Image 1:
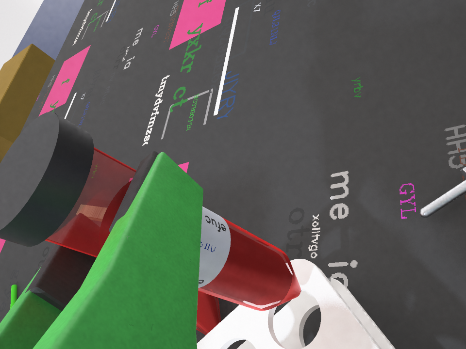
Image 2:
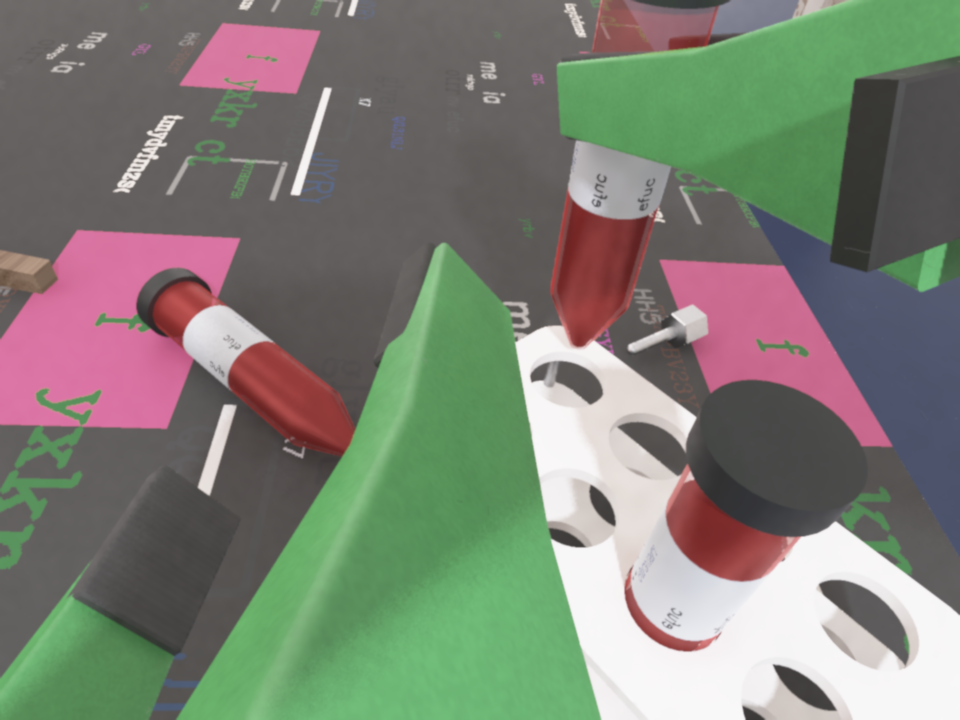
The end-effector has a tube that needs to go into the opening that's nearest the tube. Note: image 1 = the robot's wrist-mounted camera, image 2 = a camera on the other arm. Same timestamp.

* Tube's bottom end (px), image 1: [294, 290]
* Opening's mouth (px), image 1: [293, 317]
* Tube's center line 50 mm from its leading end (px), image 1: [228, 261]
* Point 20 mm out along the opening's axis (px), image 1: [271, 308]
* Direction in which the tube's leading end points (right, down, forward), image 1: [0.61, 0.41, 0.67]
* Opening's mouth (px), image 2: [567, 378]
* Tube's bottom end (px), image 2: [578, 343]
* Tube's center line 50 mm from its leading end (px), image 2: [604, 234]
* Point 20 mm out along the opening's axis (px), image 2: [578, 339]
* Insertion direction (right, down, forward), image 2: [-0.09, 0.71, 0.70]
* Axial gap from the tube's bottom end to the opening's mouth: 7.9 mm
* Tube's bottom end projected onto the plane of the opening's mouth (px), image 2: [574, 358]
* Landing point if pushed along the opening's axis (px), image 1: [302, 294]
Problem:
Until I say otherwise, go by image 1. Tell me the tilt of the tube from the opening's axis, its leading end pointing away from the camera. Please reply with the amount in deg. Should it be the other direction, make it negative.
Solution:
-1
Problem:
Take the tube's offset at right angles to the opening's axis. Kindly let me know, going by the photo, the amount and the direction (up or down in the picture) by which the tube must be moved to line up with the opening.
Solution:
Down, 11.6 mm
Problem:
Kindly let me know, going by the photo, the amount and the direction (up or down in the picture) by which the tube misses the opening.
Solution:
Up, 11.6 mm
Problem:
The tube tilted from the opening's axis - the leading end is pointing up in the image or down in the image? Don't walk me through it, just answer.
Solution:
Up
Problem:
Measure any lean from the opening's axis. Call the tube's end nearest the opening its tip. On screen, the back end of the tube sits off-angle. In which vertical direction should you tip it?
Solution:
Up
